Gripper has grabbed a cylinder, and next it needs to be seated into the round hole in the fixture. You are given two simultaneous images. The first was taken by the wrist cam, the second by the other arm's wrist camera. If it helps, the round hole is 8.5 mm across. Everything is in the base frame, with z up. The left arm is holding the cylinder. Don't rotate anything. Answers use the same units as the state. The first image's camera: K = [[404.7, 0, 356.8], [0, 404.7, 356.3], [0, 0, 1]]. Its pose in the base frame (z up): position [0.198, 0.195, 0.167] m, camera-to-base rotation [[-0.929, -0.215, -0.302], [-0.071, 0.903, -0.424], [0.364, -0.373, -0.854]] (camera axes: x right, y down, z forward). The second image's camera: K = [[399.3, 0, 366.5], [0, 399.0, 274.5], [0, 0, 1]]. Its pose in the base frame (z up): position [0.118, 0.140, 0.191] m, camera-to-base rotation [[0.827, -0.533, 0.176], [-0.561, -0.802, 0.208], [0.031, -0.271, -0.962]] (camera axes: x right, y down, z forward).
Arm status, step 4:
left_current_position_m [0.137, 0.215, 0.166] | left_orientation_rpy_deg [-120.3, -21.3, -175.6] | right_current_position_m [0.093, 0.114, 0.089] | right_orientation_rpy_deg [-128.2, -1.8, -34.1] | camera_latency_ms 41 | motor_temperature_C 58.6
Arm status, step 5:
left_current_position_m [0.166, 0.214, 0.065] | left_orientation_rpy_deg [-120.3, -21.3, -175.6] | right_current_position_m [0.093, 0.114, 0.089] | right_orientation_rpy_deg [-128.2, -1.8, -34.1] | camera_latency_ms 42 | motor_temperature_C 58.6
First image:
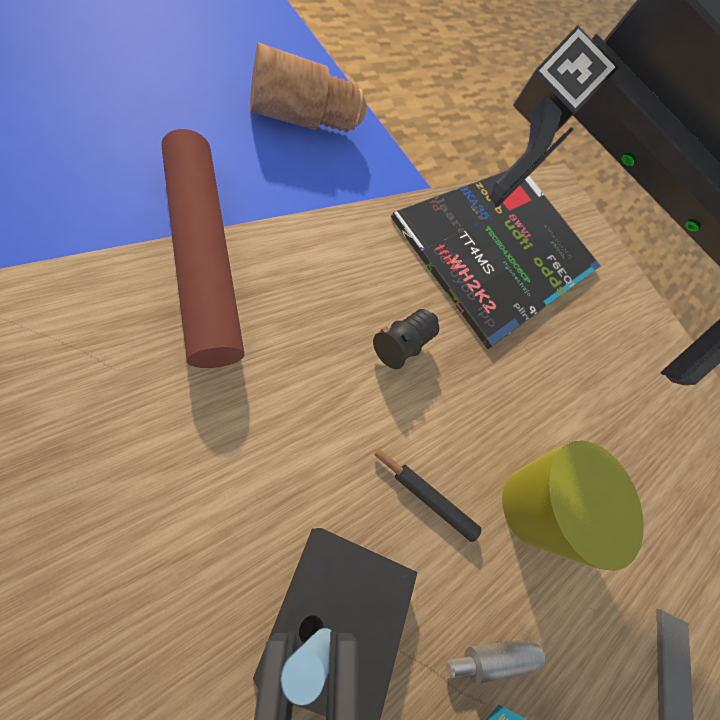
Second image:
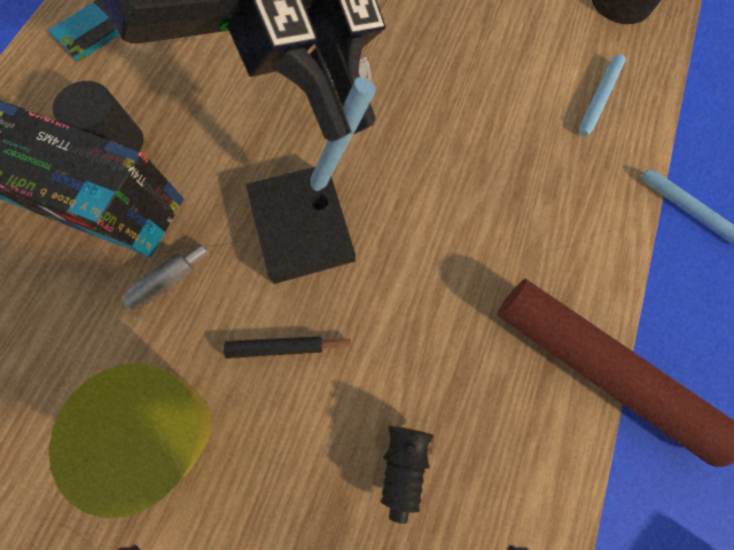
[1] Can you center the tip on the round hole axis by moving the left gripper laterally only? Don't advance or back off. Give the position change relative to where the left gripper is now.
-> [0.000, 0.000, 0.000]
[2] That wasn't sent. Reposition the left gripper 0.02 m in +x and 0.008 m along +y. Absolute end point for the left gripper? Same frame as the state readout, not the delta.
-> [0.186, 0.222, 0.065]
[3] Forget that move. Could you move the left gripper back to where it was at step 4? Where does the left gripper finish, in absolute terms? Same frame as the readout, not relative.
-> [0.137, 0.215, 0.166]
